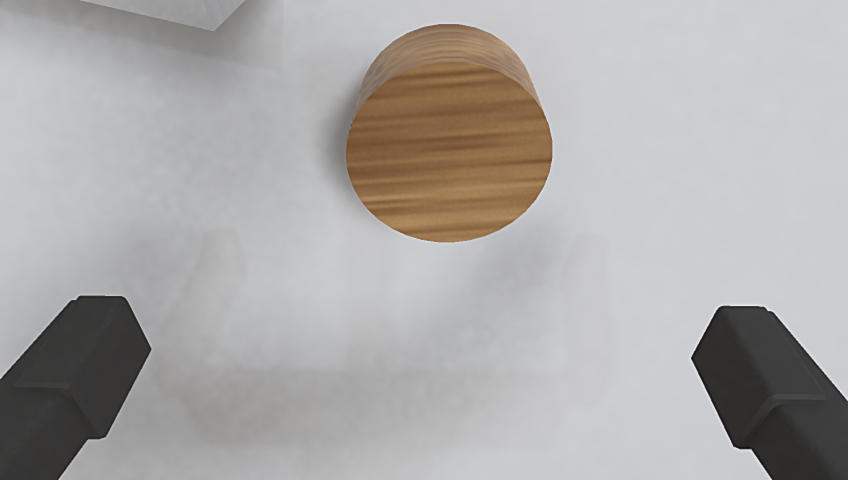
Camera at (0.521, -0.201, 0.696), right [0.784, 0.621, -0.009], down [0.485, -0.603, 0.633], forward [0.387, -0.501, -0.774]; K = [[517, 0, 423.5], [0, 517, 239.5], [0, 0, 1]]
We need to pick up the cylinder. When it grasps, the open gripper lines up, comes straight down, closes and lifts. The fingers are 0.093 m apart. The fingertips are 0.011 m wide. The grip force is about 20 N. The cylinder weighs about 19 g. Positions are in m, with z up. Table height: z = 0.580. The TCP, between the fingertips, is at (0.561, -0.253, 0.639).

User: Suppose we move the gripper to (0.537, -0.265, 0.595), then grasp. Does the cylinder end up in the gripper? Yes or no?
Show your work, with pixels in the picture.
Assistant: Open fingertips: (102, 159) and (515, 165)
Their height above the table: 0.015 m
Way in: a finger hits the cylinder at (519, 205).
Answer: No
